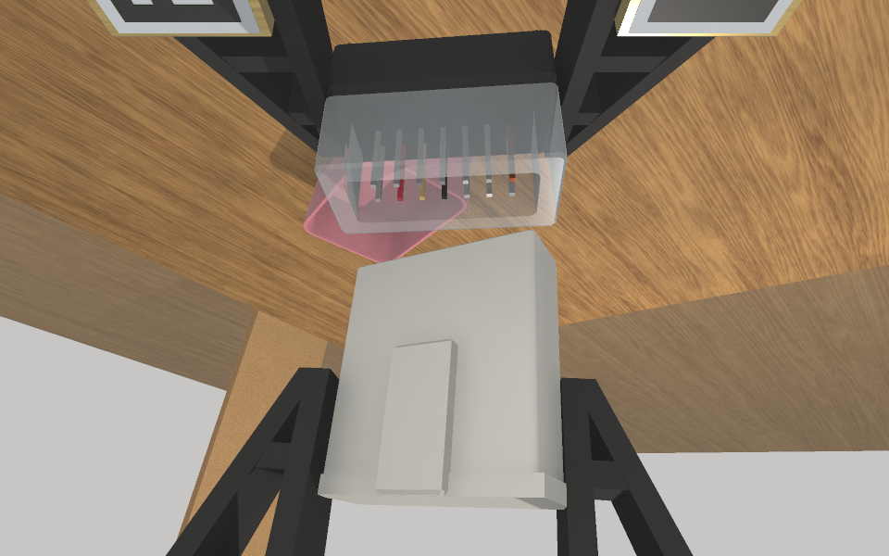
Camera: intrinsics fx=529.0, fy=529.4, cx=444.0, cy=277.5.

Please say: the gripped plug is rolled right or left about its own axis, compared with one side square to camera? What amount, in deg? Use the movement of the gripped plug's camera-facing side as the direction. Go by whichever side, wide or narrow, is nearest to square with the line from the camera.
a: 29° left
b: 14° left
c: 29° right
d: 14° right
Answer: a

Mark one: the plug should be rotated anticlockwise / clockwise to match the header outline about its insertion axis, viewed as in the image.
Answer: clockwise

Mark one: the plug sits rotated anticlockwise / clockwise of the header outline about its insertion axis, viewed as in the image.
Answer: anticlockwise

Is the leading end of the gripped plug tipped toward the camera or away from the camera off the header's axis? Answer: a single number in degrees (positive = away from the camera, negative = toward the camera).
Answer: 0

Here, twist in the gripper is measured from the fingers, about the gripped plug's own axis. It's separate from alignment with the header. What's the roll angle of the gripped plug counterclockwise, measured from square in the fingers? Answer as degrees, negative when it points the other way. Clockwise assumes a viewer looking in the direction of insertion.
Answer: 23

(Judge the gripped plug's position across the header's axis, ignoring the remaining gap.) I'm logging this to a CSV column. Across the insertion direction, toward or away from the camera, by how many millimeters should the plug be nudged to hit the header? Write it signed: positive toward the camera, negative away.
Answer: 2

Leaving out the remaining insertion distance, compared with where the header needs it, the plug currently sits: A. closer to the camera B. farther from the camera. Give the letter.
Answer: B

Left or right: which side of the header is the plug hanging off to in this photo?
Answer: right

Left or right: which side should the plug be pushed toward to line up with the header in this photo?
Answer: left

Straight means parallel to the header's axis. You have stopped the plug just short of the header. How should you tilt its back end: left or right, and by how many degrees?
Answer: Right, 3°

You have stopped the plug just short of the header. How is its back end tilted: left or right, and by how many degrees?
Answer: Left, 3°
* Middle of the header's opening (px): (443, 199)
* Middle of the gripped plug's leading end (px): (453, 265)
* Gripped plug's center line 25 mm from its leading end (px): (438, 477)
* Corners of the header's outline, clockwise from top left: (341, 182), (541, 172), (536, 215), (358, 223)
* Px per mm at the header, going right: 7.7
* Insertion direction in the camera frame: [0.01, -0.88, 0.48]
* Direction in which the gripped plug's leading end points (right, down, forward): [0.07, -0.88, 0.47]
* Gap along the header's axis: 9 mm
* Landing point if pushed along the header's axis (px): (453, 207)
